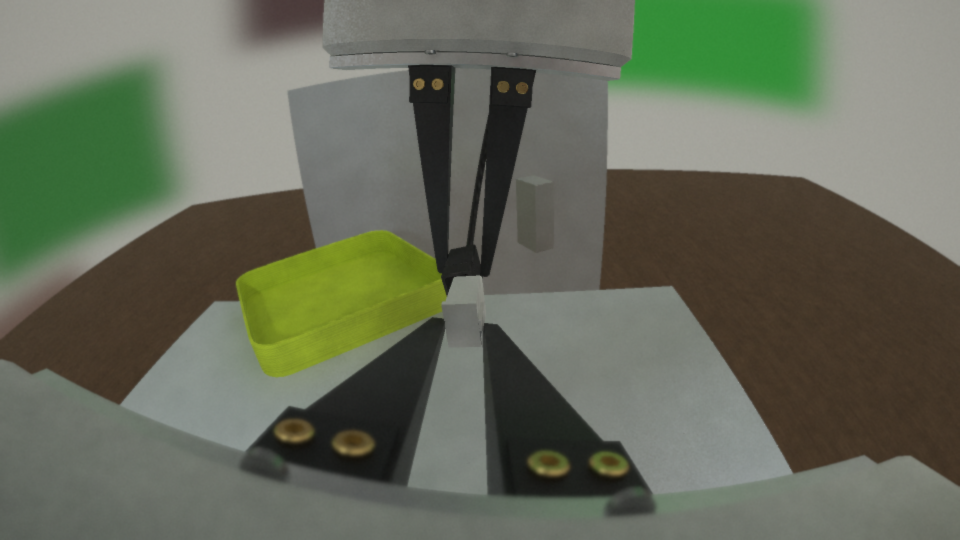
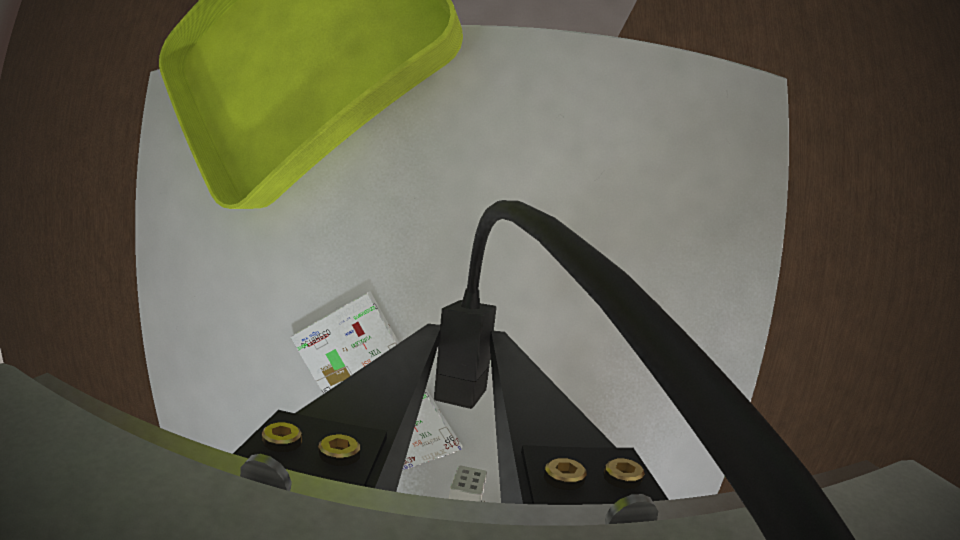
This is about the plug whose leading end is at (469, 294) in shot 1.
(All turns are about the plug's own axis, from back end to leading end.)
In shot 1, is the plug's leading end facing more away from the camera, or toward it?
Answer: away
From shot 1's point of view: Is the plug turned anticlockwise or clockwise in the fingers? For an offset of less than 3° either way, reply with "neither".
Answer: anticlockwise
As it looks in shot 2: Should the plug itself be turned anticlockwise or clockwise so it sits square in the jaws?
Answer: anticlockwise
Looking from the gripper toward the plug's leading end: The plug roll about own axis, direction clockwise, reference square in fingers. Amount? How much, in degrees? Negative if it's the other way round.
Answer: -12
